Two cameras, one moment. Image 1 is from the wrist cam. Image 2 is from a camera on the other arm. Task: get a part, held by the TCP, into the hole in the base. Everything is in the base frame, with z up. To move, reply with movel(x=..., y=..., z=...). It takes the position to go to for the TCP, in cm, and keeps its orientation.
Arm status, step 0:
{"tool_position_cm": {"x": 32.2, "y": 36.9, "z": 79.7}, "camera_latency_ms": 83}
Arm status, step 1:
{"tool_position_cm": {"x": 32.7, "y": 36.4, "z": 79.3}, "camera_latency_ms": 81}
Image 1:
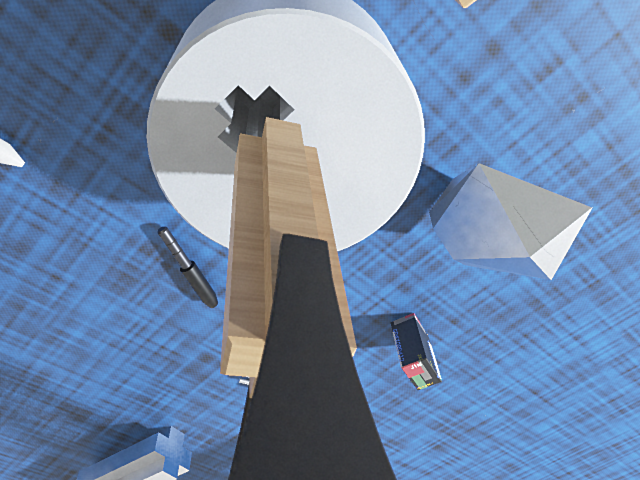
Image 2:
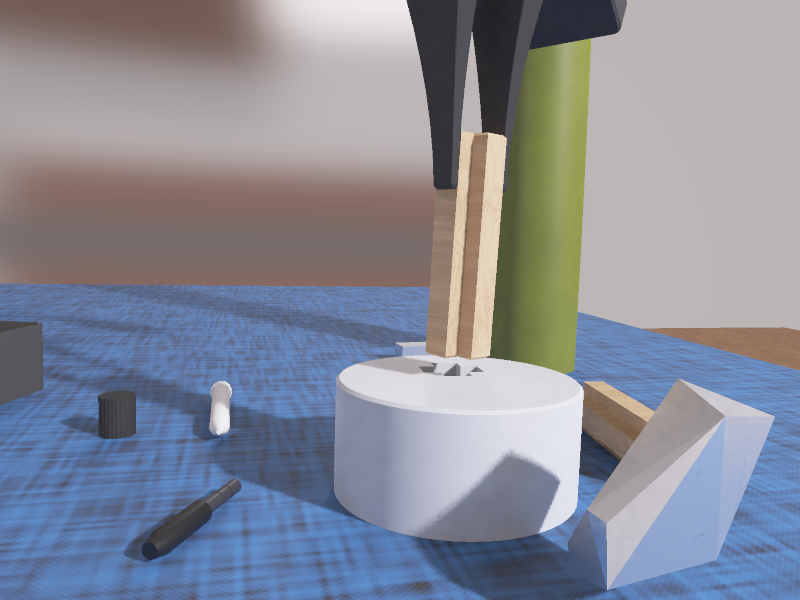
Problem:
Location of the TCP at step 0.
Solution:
{"x": 32.2, "y": 36.9, "z": 79.7}
